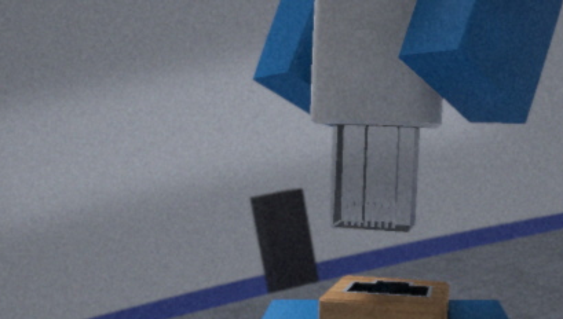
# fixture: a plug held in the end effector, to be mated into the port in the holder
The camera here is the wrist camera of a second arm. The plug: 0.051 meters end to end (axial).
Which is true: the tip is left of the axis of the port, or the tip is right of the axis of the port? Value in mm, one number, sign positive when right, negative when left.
-2.6
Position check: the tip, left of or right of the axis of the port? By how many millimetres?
Left, 2.6 mm
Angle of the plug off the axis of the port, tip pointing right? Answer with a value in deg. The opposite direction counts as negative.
-0.4
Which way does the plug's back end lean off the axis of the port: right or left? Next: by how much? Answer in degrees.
Right, 0.4 degrees
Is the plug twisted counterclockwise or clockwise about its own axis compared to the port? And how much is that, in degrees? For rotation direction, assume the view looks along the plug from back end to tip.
Clockwise, 1.6 degrees
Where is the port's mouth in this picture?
[388, 289]
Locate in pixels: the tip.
[373, 226]
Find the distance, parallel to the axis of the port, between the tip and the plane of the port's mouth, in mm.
9.6 mm
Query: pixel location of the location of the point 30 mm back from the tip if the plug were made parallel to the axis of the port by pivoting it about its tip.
[380, 27]
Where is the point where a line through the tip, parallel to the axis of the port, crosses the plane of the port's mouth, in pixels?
[371, 289]
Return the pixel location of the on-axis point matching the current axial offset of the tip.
[391, 226]
